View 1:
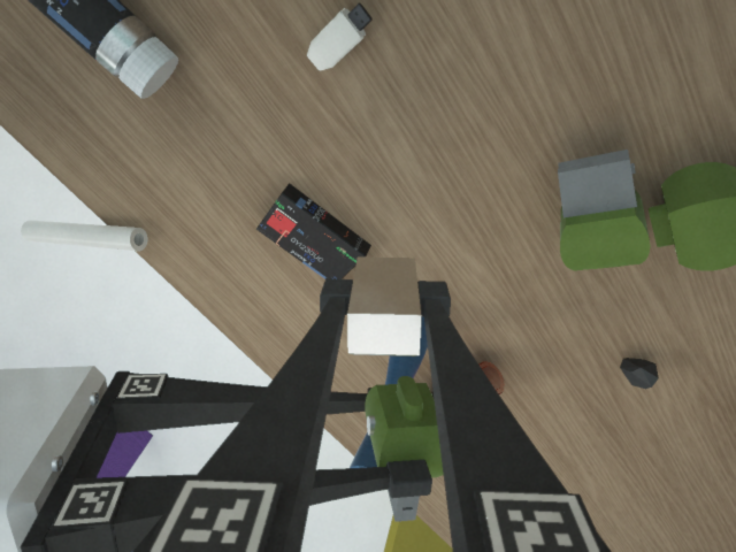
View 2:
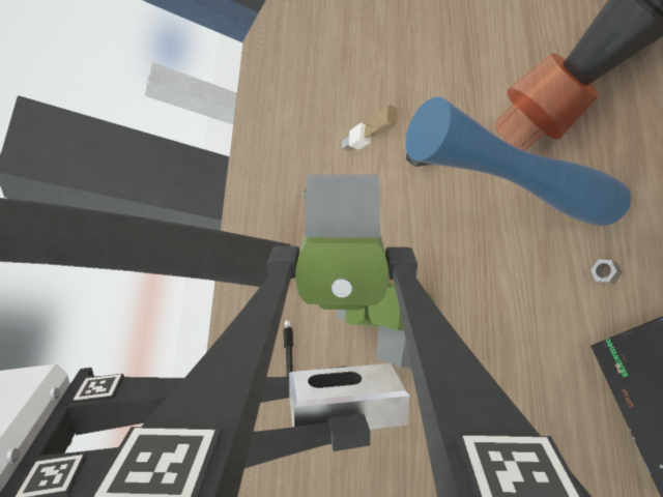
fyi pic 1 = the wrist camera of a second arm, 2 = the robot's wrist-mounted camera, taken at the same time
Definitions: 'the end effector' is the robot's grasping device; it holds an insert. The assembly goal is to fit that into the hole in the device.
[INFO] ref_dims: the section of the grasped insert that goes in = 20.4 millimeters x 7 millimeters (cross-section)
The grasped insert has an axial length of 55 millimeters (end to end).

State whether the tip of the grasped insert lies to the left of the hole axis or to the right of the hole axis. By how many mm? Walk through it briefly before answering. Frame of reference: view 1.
Tip at (410, 390), hole at (389, 328)
Gap along the axis ≈ 29.7 mm
Pushed straight in, it lands at (413, 323)
Its miss has a component of 24.0 px right
Scale that way ≈ 2.77 px/mm
Offset = 24.0 / 2.77 = 8.7 mm
=> 8.7 mm right
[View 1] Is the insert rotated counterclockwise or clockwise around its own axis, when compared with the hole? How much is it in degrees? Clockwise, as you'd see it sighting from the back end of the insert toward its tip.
12° clockwise
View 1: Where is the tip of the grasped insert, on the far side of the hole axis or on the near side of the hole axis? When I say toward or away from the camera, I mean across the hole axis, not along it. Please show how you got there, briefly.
View 1: tip at (410, 390), hole at (389, 328)
View 2: tip at (342, 305), hole at (335, 379)
Let g be the gap along the axis, d the offset away from view 1's camera, and s the offset to the right in view 1
s ≈ 8.6 mm
In view 1 it looks 23.6 mm out along the axis: 0.86 g - 0.51 d + 0.01 s = 23.6
In view 2 it looks 2.3 mm across the axis (right is positive): 0.98 d - 0.22 s = 2.3
Solving: g = 29.9 mm, d = 4.3 mm
=> far side
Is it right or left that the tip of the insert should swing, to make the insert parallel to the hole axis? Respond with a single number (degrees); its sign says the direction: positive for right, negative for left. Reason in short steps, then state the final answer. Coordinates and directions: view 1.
Tip at (410, 390)
30 mm back along its center line: (403, 450)
If it were straight, that would be at (407, 449)
The difference has a component of 4.1 px left
At about 2.42 px/mm, that's 4.1 / 2.42 = 1.7 mm
Its back end leans asin(1.7 / 30) = 3° that way, so its tip points right
=> -3
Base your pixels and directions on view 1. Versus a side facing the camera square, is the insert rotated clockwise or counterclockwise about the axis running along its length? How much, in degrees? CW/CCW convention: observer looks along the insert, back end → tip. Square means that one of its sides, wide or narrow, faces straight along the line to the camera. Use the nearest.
17° clockwise
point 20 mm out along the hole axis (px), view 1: (388, 375)
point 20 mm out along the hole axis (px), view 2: (335, 337)
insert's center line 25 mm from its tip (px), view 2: (342, 250)
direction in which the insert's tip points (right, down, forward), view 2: [0.00, 0.93, 0.37]
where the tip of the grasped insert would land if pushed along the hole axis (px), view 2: (340, 366)
